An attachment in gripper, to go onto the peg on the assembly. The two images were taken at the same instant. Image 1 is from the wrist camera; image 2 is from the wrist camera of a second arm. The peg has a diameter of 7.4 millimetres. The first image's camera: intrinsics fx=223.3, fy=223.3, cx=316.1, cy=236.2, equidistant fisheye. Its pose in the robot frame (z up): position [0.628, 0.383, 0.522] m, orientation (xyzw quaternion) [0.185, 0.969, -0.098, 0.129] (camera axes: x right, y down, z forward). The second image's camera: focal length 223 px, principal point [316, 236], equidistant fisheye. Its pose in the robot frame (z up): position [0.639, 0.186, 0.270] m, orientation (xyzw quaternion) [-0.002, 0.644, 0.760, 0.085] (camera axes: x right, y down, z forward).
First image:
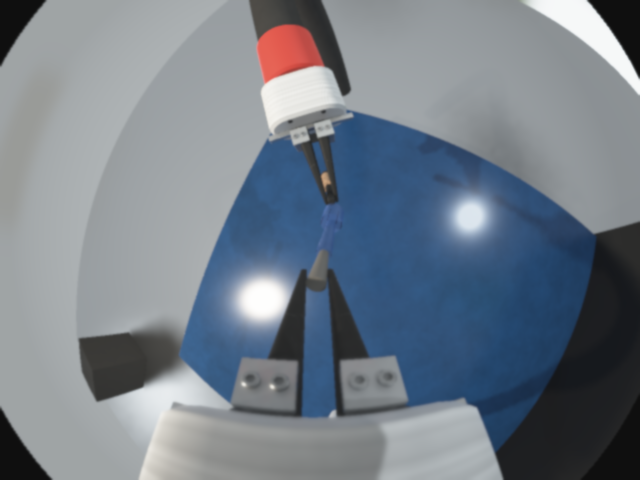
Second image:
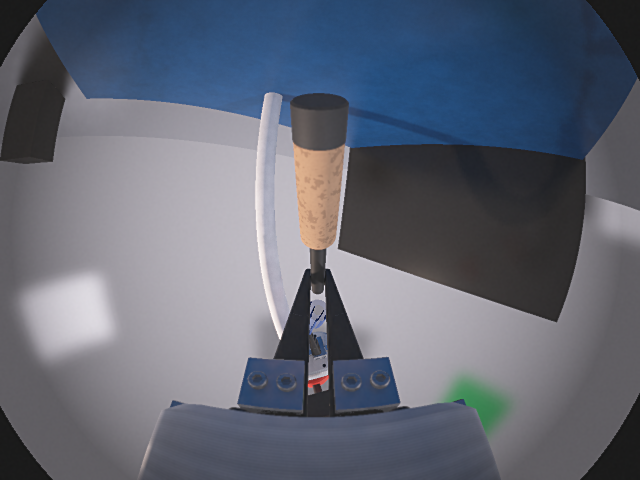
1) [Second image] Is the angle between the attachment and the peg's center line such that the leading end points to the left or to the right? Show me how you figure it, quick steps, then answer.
Leading end at [318, 310]
30 mm back along its center line: [311, 322]
If it were straight, that would be at [318, 322]
The difference has a component of 6.8 px to the left
At about 1.22 px/mm, that's 6.8 / 1.22 = 5.6 mm
Its rear end leans asin(5.6 / 30) = 11° that way, so its leading end points to the right
So: Right
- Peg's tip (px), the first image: [331, 202]
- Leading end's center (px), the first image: [334, 212]
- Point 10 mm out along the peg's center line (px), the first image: [332, 205]
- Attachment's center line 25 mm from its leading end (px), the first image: [330, 227]
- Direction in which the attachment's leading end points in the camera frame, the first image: [0.17, -0.53, 0.83]
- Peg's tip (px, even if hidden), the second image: [317, 289]
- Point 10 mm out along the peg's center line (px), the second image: [317, 296]
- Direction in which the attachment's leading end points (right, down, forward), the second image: [0.19, -0.62, -0.76]
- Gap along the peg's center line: 29.8 mm
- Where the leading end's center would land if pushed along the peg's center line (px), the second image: [318, 292]
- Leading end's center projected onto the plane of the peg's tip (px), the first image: [331, 199]
